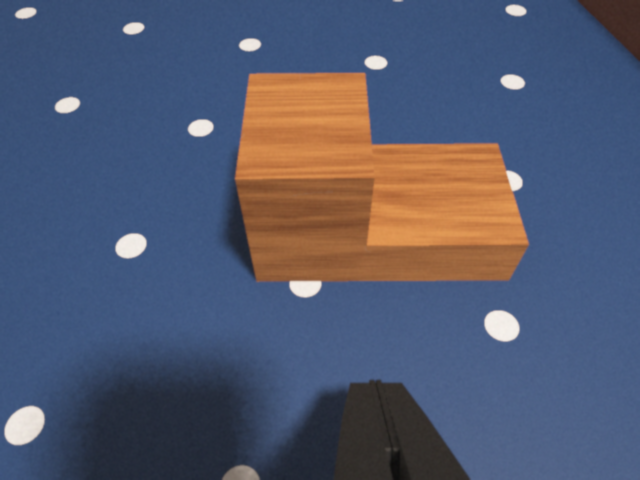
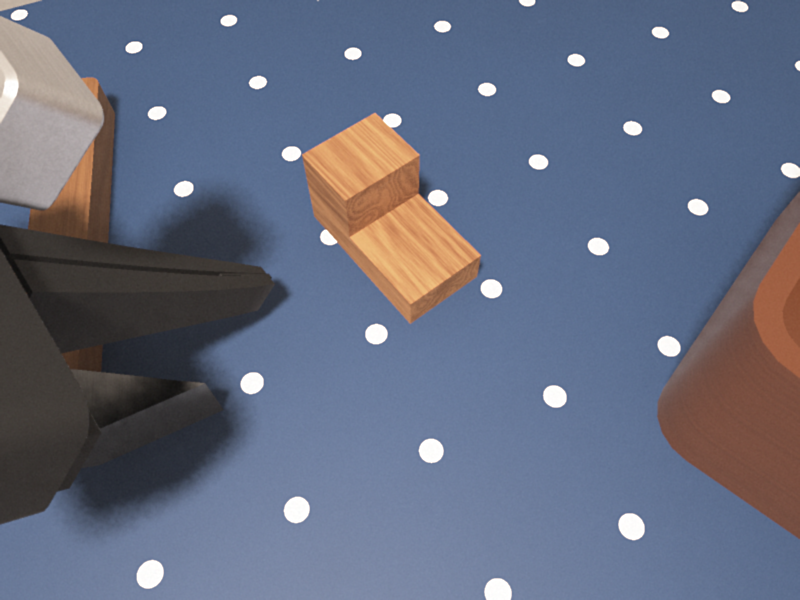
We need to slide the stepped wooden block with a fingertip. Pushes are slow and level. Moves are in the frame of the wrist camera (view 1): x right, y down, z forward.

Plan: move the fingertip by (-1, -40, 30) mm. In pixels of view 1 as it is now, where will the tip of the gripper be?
(356, 217)

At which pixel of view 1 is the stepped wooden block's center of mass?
(354, 192)

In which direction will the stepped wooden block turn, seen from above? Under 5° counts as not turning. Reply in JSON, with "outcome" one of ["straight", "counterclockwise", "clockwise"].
{"outcome": "straight"}

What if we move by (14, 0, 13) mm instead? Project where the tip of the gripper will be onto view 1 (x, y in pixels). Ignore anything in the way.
(430, 392)

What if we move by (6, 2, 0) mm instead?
(405, 422)

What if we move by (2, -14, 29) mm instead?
(369, 319)

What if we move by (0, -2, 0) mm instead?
(374, 401)
